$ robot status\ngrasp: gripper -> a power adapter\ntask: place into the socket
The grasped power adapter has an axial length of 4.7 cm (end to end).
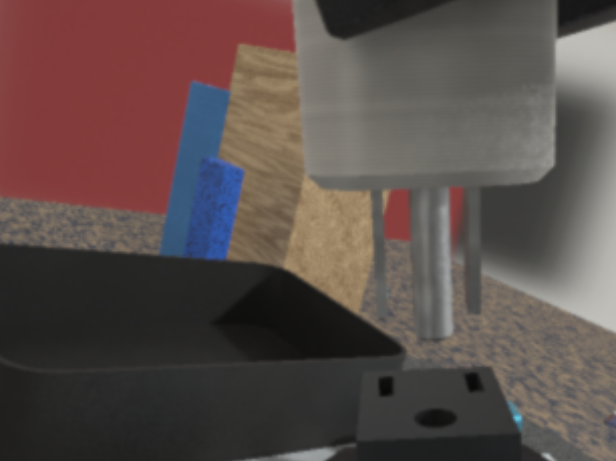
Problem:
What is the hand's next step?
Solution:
It's lined up and straight, so push it straight in.
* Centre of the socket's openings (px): (432, 398)
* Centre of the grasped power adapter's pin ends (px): (430, 322)
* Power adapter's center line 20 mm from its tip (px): (425, 170)
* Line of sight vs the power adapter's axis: 73 deg
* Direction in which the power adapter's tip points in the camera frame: [0.04, 0.98, 0.21]
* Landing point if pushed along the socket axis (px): (432, 398)
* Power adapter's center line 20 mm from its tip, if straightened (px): (425, 170)
